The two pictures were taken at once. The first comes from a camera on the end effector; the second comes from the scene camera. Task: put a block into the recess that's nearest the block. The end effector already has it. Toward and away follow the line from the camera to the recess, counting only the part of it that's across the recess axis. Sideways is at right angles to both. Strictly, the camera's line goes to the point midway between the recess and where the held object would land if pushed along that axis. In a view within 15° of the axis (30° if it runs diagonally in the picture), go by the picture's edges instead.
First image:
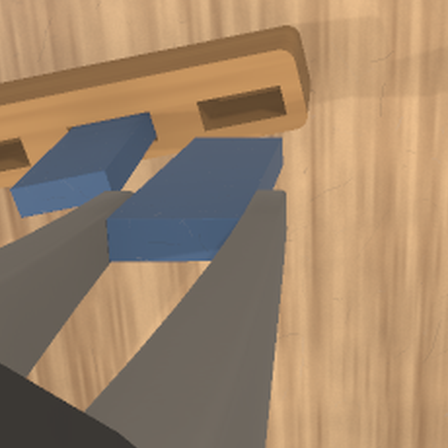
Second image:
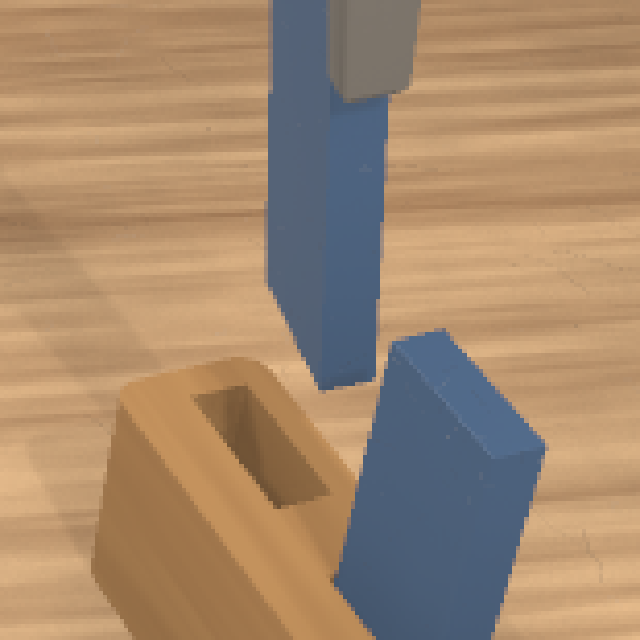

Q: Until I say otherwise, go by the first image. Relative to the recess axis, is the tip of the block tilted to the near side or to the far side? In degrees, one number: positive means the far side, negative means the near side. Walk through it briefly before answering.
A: Tip at (239, 151)
50 mm back along its center line: (206, 197)
If it were straight, that would be at (214, 228)
The difference has a component of 25.9 px to the near side
At about 3.86 px/mm, that's 25.9 / 3.86 = 6.7 mm
Its back end leans asin(6.7 / 50) = 8° that way, so its tip points to the far side
Answer: 8
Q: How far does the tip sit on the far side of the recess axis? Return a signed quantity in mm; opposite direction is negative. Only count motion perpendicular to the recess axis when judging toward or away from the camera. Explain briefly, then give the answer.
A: The first image: tip at (239, 151), recess at (242, 108)
The second image: tip at (319, 330), recess at (260, 444)
Let g be the gap along the axis, d the offset away from the first image's camera, and s the offset to the right in the first image
s ≈ 3.7 mm
In the first image it looks 12.2 mm out along the axis: 0.33 g + 0.94 d - 0.02 s = 12.2
In the second image it looks 19.2 mm out along the axis: 0.76 g + 0.05 d + 0.65 s = 19.2
Solving: g = 21.7 mm, d = 5.4 mm
Answer: 5.4
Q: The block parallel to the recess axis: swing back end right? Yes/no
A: Yes
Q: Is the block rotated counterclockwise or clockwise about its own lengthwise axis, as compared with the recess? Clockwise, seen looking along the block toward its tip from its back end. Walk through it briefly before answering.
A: Across its tip, its midline runs from (196, 151) to (282, 151)
Matched to the recess, that would run from (197, 159) to (281, 142)
So it's rolled about 11° clockwise
Answer: Clockwise
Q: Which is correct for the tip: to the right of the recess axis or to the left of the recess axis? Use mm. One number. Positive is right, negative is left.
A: 3.7
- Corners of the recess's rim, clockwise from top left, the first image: (196, 102), (279, 85), (287, 115), (204, 131)
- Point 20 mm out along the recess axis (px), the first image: (234, 129)
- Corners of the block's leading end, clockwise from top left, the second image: (265, 282), (318, 272), (374, 381), (319, 392)
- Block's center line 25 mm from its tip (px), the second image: (323, 209)
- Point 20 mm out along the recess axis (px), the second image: (280, 348)
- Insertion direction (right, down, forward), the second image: [-0.05, 0.81, 0.59]
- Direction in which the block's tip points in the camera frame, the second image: [0.09, 0.77, 0.63]
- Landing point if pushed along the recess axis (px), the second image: (296, 435)
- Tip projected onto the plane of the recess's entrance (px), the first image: (247, 127)
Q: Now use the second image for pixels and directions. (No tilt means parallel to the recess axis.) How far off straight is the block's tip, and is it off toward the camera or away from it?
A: 5°, away from the camera
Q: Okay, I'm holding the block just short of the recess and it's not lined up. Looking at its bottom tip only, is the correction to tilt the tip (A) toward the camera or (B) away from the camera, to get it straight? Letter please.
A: A
